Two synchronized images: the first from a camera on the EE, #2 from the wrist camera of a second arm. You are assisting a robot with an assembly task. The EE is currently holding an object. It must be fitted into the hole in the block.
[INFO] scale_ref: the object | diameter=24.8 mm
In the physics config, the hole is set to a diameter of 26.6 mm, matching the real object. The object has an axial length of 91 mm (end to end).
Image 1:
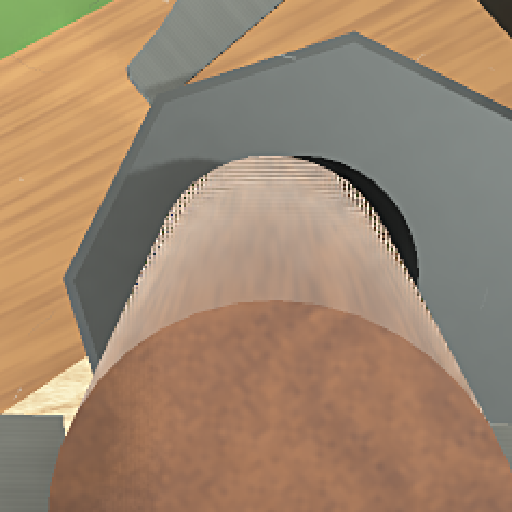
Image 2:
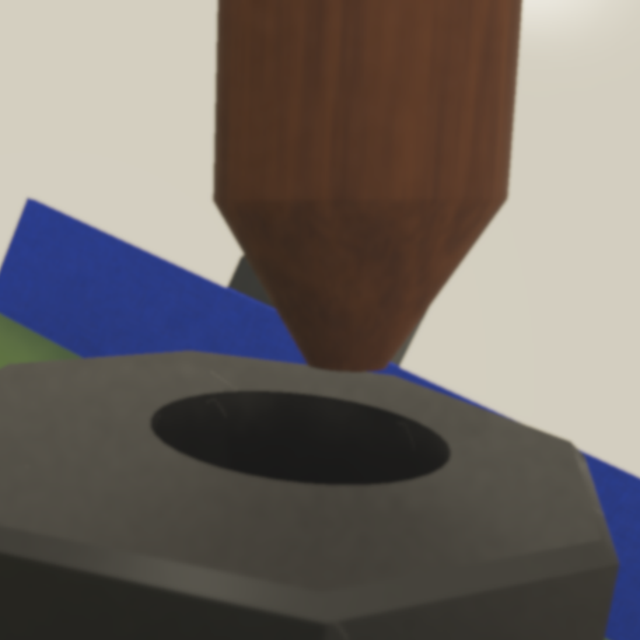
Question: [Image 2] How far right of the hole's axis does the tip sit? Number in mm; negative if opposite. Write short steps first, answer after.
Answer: Tip at (346, 365), hole at (295, 431)
Gap along the axis ≈ 6.0 mm
Pushed straight in, it lands at (339, 428)
Its miss has a component of 43.1 px right
Scale that way ≈ 11.25 px/mm
Offset = 43.1 / 11.25 = 3.8 mm
Final answer: 3.8

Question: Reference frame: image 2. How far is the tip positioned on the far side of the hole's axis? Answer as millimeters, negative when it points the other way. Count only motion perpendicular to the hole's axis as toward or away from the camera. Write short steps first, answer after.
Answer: Tip at (346, 365), hole at (295, 431)
Gap along the axis ≈ 6.0 mm
Pushed straight in, it lands at (339, 428)
Its miss has a component of 7.7 px farther from the camera
Scale that way ≈ 3.23 px/mm
Offset = 7.7 / 3.23 = 2.4 mm
Final answer: 2.4

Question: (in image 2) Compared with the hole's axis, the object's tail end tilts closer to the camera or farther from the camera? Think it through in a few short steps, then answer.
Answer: If it were straight, the object would be seen about 76° from end-on
It's seen about 81° from end-on
Its tail end leans 81 - 76 = 5° farther from the camera, so its tip points closer to the camera
Final answer: Farther

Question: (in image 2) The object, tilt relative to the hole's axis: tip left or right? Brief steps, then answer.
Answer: Tip at (346, 365)
30 mm back along its center line: (362, 21)
If it were straight, that would be at (386, 16)
The difference has a component of 22.2 px left
At about 12.41 px/mm, that's 22.2 / 12.41 = 1.8 mm
Its tail end leans asin(1.8 / 30) = 3° that way, so its tip points right
Final answer: Right
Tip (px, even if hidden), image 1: (272, 251)
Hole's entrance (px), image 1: (302, 270)
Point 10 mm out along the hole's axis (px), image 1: (308, 278)
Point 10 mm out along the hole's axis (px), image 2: (306, 324)
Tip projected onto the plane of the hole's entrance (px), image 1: (269, 247)
